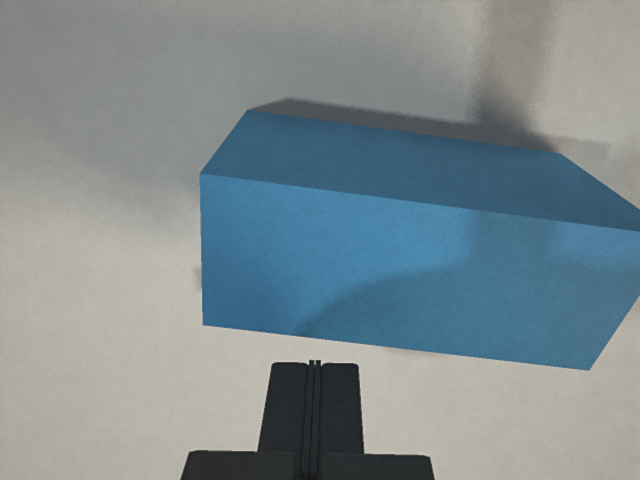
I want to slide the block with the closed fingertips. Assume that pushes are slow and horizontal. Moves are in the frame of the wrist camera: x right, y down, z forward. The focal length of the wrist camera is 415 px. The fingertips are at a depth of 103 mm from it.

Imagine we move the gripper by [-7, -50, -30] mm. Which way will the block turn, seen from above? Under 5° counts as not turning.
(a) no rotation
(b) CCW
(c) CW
c

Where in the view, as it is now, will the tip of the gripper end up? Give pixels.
[274, 152]

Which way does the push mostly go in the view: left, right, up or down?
up
